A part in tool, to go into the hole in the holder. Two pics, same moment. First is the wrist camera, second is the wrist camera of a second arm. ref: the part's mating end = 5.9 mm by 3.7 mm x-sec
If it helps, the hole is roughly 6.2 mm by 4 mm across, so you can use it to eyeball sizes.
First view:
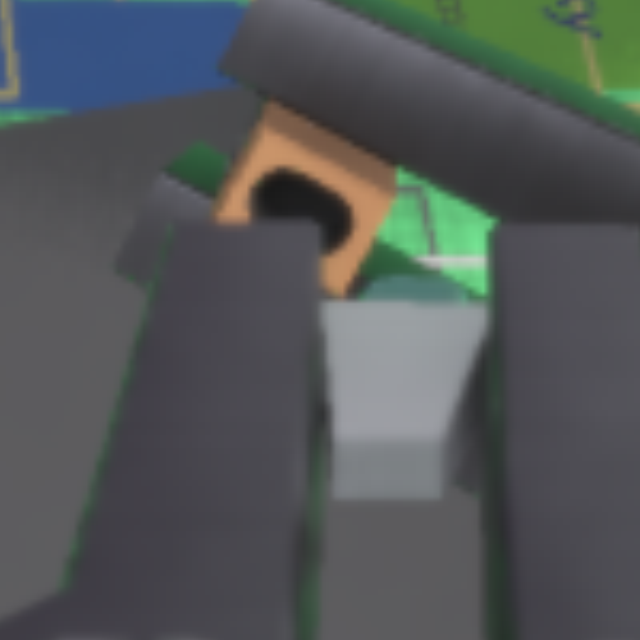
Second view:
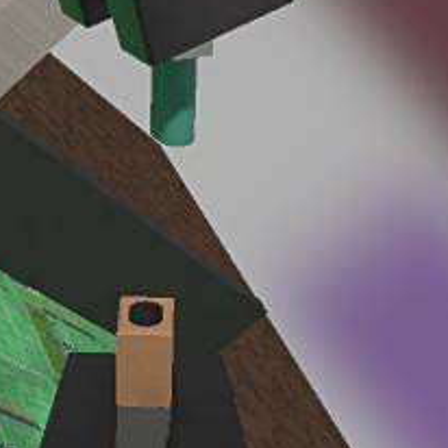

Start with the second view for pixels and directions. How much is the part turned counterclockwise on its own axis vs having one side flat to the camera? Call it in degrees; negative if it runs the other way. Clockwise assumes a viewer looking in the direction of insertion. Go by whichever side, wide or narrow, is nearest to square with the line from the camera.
28

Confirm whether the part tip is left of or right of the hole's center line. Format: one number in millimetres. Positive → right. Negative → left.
3

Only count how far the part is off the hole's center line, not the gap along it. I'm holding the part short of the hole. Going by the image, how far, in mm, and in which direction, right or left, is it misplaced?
3 mm, right

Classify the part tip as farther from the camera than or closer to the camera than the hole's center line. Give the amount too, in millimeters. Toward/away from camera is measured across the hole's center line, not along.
Closer, 6 mm

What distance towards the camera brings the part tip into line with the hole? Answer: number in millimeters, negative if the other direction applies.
-6

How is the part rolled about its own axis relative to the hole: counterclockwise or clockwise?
Counterclockwise

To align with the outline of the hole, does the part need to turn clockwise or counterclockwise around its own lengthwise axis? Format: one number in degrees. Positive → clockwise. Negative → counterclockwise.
28
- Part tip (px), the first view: (414, 312)
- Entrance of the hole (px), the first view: (300, 212)
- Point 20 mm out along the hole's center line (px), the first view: (287, 279)
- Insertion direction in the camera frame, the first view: [-0.01, -0.08, 1.00]
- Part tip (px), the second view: (171, 138)
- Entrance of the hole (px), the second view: (146, 313)
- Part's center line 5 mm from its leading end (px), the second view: (173, 92)
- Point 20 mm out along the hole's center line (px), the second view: (148, 161)
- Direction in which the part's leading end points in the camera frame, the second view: [-0.02, 0.90, 0.44]
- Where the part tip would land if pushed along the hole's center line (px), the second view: (166, 339)
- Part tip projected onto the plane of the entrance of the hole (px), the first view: (414, 223)
